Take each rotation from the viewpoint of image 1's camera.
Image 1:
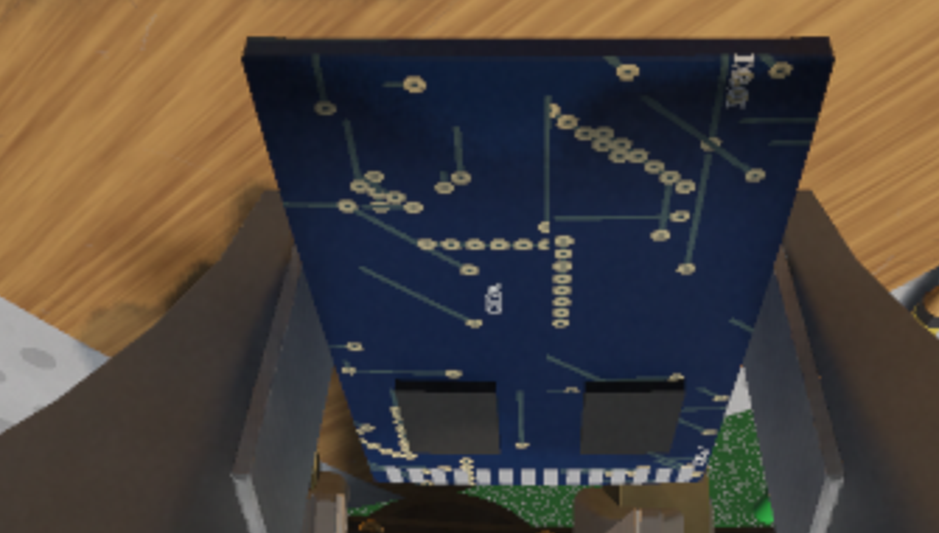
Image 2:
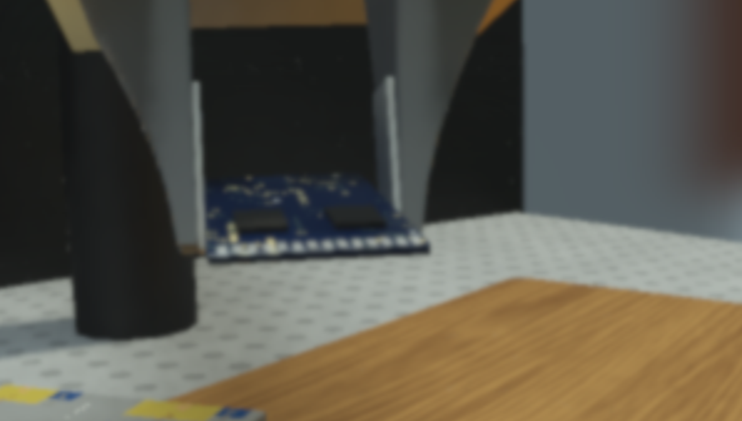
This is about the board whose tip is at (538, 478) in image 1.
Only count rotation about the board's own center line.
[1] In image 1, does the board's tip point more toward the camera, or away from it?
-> away
